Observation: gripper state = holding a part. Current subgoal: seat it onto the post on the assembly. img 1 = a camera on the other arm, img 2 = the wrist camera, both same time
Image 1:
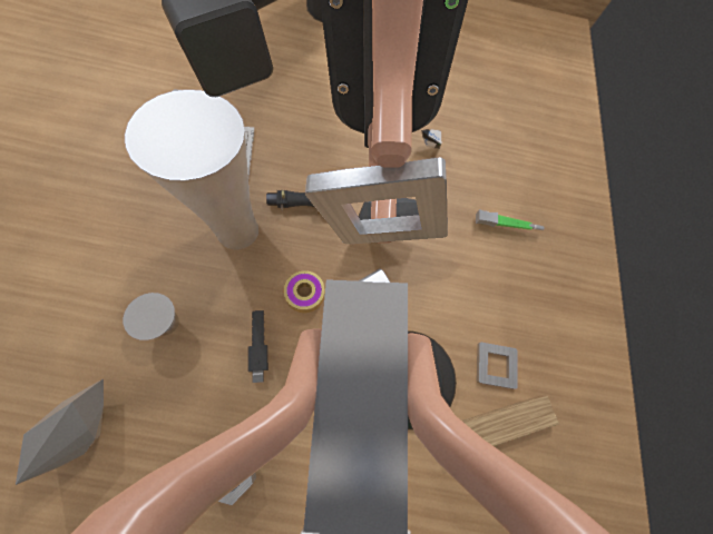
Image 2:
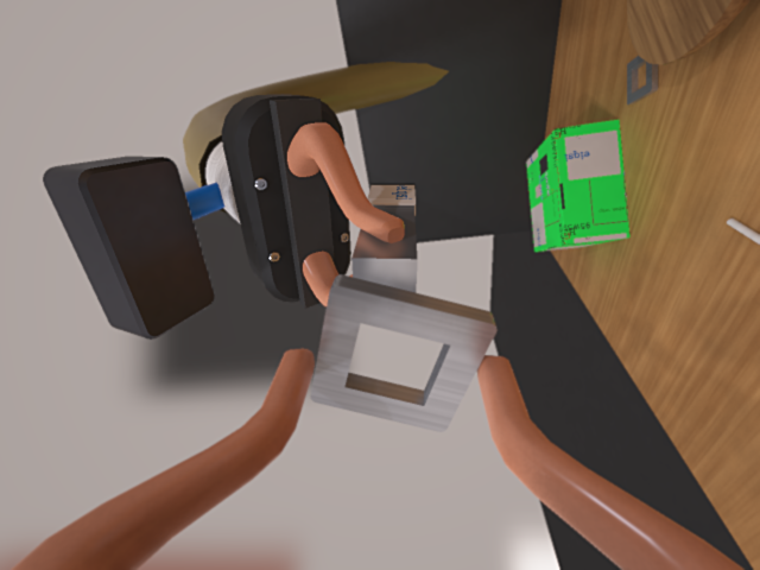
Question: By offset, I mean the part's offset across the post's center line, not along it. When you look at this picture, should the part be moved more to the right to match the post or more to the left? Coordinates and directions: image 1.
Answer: left
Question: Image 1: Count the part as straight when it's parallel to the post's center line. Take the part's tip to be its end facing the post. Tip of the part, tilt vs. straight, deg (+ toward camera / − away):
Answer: -2.1°
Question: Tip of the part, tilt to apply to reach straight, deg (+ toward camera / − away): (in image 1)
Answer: 2.1°
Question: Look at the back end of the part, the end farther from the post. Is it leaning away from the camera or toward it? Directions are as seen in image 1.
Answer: Toward it
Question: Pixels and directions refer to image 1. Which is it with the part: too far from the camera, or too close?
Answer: Too far from the camera, 4.1 mm.
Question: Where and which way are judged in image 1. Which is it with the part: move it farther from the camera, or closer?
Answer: Move it closer to the camera, 4.1 mm.
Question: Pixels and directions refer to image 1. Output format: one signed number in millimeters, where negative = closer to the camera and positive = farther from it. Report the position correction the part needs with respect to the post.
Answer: -4.1
